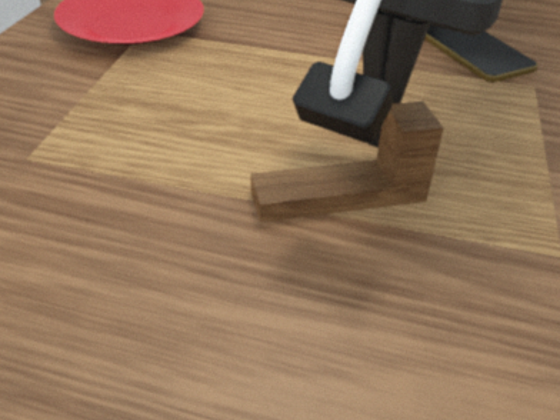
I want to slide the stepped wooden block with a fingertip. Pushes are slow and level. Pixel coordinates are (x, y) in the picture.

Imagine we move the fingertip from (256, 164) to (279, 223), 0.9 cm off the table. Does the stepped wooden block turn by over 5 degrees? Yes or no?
Yes
